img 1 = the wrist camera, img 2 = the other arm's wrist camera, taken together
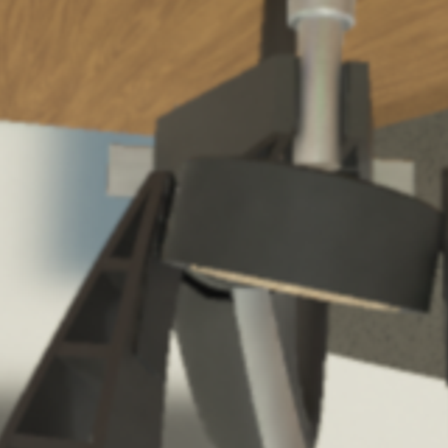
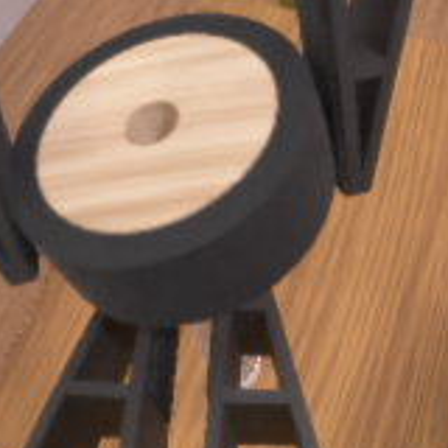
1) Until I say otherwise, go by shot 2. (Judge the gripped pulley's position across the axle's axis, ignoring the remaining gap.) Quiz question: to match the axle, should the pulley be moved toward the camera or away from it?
Away from it
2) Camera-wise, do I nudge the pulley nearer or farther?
farther
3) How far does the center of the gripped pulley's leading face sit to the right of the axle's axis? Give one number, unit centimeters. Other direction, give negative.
-0.05
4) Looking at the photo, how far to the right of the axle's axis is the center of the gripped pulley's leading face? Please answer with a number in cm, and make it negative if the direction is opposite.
-0.05
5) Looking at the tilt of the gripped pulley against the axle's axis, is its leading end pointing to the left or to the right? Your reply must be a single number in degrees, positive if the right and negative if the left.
10.9
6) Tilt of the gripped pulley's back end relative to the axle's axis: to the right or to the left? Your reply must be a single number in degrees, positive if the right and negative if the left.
-10.9
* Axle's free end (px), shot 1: (316, 166)
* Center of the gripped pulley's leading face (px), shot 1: (314, 193)
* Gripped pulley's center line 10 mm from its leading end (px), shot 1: (302, 248)
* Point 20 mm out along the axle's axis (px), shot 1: (315, 280)
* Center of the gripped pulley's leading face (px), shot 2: (190, 194)
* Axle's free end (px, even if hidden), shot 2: (195, 204)
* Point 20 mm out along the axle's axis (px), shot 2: (178, 121)
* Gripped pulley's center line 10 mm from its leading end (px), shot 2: (168, 155)
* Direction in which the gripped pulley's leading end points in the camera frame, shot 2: [0.15, 0.57, 0.81]
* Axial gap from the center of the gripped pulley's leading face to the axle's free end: 0.45 cm
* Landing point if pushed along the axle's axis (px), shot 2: (193, 211)
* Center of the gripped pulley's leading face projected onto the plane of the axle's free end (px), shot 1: (314, 168)
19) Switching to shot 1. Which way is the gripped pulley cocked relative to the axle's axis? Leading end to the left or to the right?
Right
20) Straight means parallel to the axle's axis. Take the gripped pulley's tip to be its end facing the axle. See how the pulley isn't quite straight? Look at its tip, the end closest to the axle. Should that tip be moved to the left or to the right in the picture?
Left
